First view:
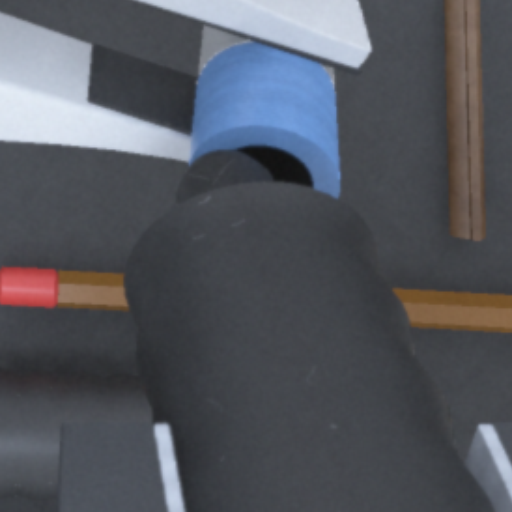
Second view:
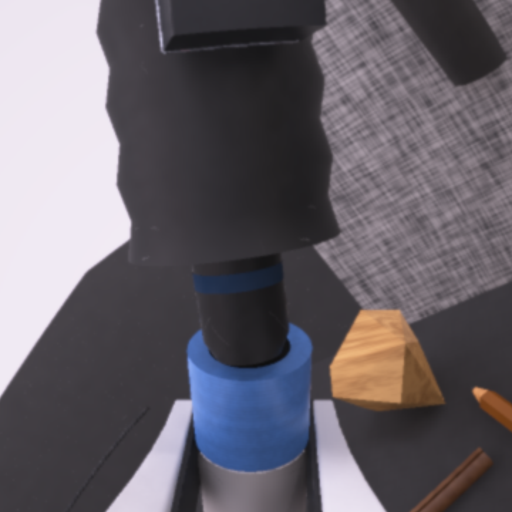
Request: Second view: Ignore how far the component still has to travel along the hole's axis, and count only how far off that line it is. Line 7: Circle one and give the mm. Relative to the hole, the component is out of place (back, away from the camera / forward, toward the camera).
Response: Forward, toward the camera, 5 mm
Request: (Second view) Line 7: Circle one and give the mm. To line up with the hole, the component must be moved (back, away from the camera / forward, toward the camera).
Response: Back, away from the camera, 5 mm
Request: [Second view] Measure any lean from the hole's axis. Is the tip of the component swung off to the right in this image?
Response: Yes.
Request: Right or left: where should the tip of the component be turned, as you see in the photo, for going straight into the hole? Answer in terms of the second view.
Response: left
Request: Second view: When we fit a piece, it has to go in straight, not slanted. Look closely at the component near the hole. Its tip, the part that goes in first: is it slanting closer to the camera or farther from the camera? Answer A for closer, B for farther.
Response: A
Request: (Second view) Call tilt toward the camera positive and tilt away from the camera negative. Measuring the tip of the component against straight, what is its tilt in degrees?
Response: +13°
